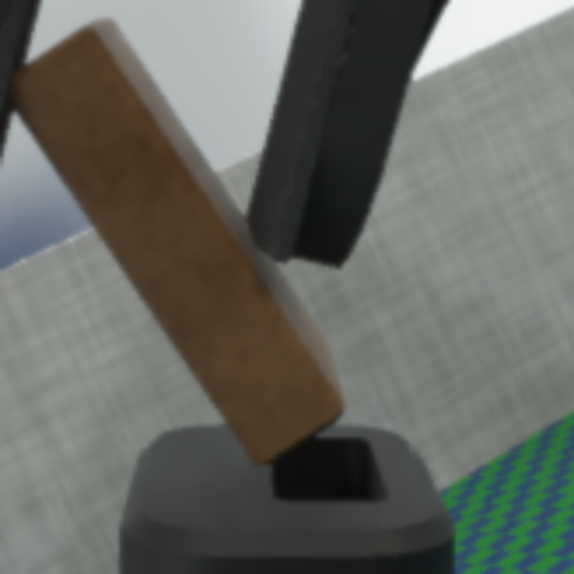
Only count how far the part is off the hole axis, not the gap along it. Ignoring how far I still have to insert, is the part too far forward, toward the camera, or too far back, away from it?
It's too far forward.

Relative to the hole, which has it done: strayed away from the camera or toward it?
toward

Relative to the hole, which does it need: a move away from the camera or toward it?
away

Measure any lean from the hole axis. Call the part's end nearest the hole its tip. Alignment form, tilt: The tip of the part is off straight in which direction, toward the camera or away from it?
The tip is off straight by 6° away from the camera.

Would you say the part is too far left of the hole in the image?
Yes

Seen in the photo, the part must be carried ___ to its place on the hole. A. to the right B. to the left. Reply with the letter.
A

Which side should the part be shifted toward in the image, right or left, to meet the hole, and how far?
Right, 2.0 mm

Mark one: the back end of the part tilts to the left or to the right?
left

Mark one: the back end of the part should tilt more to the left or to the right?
right
